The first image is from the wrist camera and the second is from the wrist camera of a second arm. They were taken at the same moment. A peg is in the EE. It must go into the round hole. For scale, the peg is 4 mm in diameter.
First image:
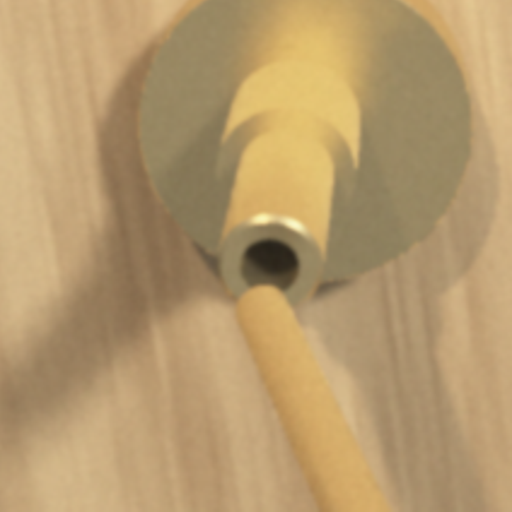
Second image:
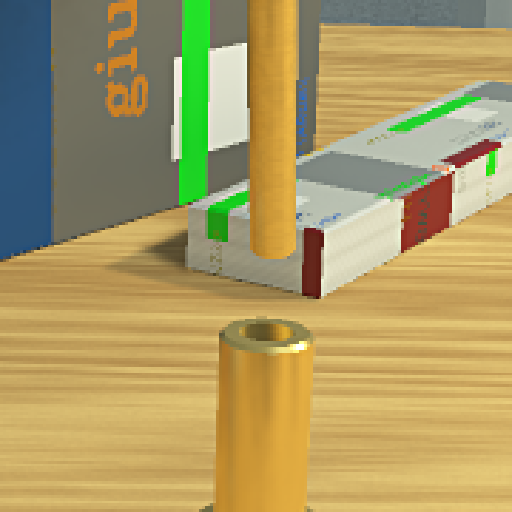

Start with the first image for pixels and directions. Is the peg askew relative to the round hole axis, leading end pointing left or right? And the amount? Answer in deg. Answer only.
left, 17°
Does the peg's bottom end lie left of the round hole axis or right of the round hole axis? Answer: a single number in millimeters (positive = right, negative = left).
0.0
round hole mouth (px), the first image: [269, 266]
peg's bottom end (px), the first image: [261, 310]
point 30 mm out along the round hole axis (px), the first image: [234, 471]
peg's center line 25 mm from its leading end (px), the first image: [345, 490]
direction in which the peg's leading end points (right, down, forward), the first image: [-0.27, -0.23, 0.93]
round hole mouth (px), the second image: [267, 332]
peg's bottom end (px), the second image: [273, 246]
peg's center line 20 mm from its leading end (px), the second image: [272, 43]
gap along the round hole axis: 8.0 mm
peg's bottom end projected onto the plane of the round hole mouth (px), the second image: [269, 332]
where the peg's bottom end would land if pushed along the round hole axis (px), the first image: [269, 264]
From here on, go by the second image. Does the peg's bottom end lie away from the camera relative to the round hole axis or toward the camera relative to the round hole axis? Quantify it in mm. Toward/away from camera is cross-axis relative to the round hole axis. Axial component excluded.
0.0 mm
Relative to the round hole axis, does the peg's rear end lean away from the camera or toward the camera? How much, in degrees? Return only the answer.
toward, 17°
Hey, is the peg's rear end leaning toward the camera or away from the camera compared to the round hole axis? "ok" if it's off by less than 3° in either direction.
toward
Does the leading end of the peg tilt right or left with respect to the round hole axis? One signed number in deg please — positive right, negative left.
2
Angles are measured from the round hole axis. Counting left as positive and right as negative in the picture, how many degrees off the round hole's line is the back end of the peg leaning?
2°
